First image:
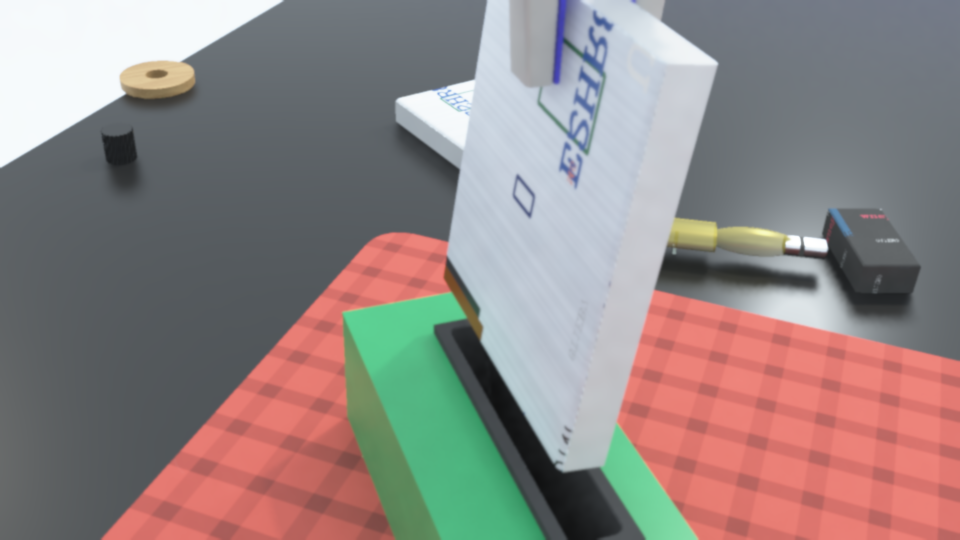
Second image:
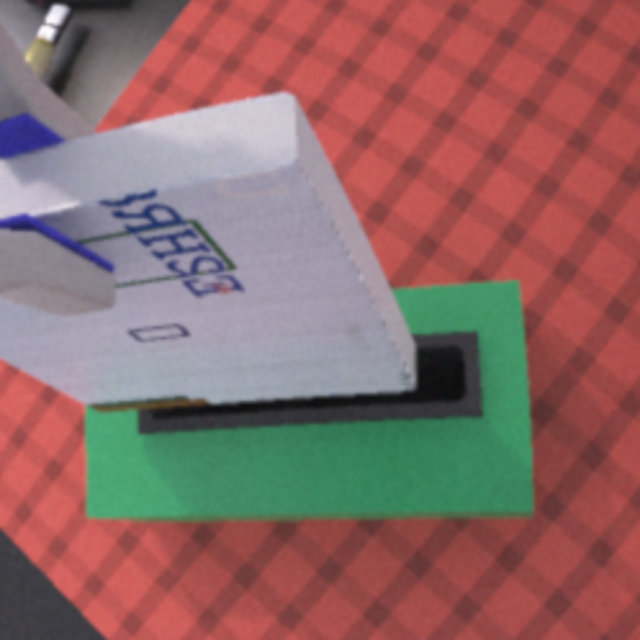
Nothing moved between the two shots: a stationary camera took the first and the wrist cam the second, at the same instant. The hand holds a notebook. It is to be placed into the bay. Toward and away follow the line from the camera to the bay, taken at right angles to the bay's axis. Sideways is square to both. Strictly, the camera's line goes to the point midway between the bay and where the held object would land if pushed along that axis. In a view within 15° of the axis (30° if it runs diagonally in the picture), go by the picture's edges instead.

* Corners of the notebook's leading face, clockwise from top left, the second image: (98, 368), (414, 339), (416, 390), (95, 413)
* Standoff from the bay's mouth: 0.0120 m
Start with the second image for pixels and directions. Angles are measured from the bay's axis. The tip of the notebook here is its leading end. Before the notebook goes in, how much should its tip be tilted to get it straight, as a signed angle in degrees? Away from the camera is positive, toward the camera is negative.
+4.4°
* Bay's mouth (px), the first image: (527, 418)
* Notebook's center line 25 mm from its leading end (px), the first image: (531, 283)
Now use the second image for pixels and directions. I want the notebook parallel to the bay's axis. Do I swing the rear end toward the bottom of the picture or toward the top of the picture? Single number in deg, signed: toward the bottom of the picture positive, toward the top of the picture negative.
6.1
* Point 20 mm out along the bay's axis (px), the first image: (531, 361)
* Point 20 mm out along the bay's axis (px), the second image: (277, 368)
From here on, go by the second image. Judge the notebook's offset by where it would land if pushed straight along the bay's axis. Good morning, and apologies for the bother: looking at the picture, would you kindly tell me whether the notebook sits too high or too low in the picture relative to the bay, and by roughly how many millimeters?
Too low, by 6.0 mm
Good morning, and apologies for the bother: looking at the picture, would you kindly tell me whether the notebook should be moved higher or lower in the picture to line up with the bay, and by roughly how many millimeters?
Higher, by 6.0 mm
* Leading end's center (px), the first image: (515, 360)
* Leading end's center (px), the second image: (246, 377)
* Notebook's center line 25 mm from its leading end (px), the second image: (210, 344)
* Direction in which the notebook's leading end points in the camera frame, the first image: [-0.15, 0.85, 0.51]
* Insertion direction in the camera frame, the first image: [-0.03, 0.83, 0.55]
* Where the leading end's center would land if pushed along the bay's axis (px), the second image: (260, 385)
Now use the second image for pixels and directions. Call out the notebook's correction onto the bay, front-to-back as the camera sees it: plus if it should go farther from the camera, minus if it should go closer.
-9.1 mm
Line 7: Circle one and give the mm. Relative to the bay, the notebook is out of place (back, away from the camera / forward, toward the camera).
Back, away from the camera, 9.1 mm
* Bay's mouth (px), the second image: (299, 382)
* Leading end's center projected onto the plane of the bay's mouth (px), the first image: (512, 393)
